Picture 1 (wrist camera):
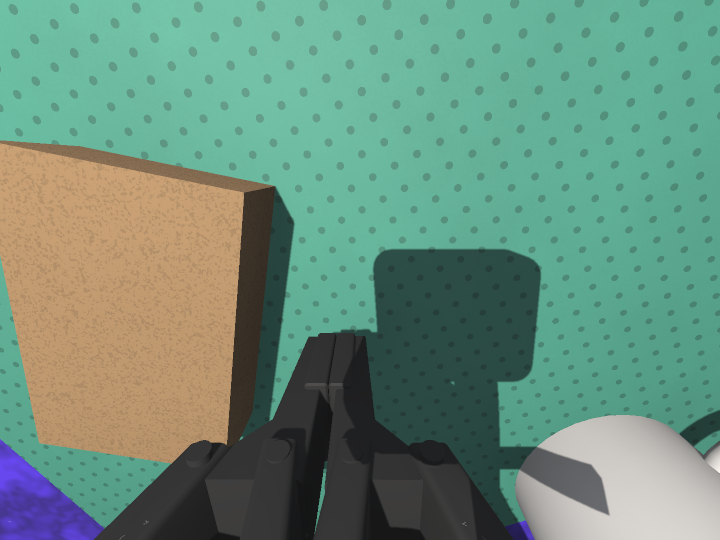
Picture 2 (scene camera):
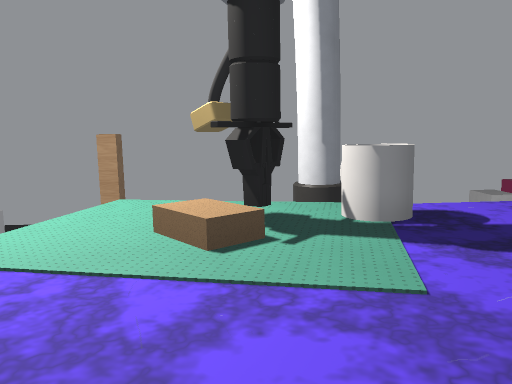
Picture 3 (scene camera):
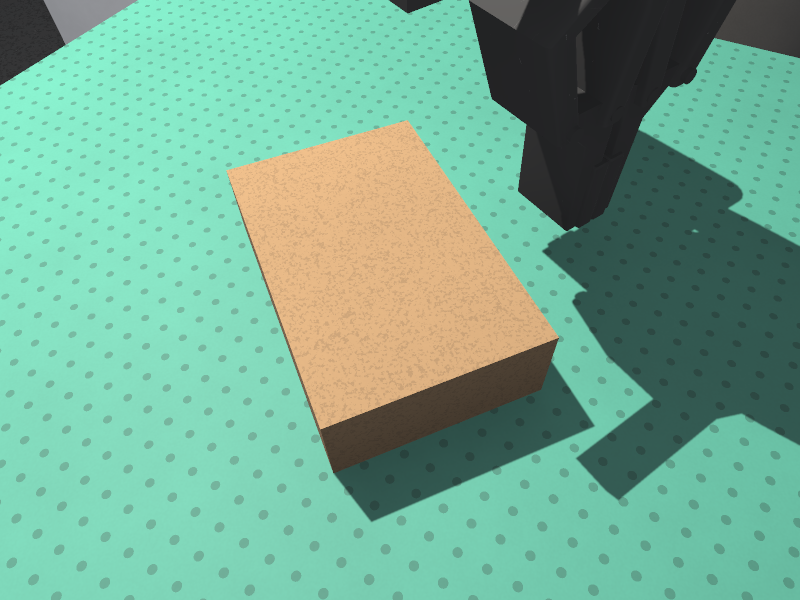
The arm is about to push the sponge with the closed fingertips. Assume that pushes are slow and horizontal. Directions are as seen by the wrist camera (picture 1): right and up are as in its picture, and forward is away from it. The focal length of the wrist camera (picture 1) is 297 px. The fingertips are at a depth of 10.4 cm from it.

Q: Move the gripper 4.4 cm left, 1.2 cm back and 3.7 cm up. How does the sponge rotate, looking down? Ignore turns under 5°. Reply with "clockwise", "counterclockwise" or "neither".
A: counterclockwise

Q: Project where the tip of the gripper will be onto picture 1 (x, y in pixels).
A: (192, 257)

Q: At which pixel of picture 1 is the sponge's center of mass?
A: (155, 316)
